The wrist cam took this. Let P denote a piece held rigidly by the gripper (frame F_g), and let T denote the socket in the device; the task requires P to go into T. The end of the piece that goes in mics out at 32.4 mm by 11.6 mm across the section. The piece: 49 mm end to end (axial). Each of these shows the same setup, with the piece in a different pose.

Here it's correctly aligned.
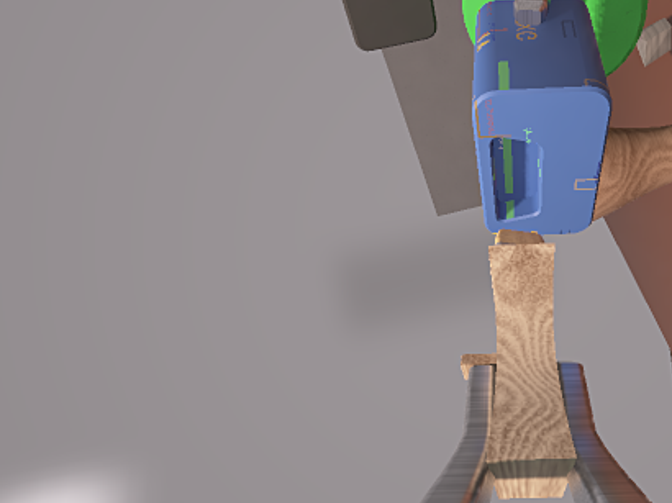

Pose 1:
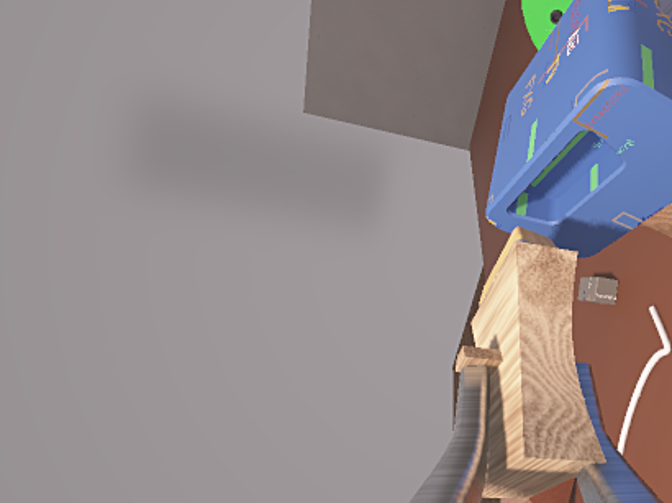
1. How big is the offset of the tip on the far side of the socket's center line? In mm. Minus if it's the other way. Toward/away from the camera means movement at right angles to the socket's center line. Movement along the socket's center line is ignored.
17.7
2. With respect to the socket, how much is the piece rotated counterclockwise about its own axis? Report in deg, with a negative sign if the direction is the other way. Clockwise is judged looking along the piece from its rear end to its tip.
11
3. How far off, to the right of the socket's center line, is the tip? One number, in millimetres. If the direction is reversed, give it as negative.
-9.4

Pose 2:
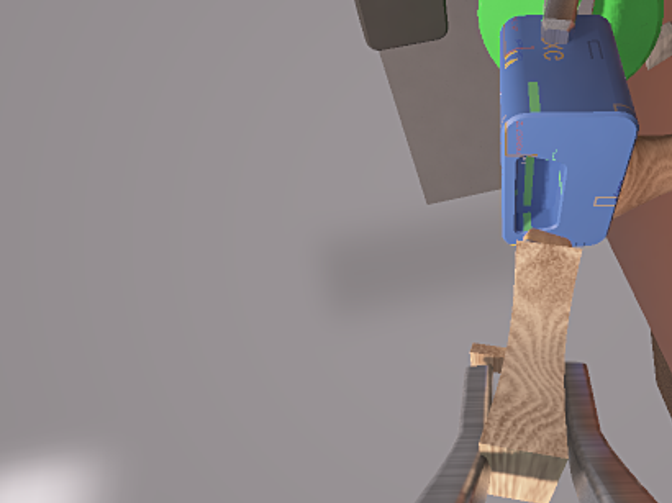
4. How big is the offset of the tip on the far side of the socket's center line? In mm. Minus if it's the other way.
-4.2
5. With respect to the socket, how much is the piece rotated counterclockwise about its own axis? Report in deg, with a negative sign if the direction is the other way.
-1
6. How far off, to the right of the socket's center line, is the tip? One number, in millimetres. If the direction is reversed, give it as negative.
0.5
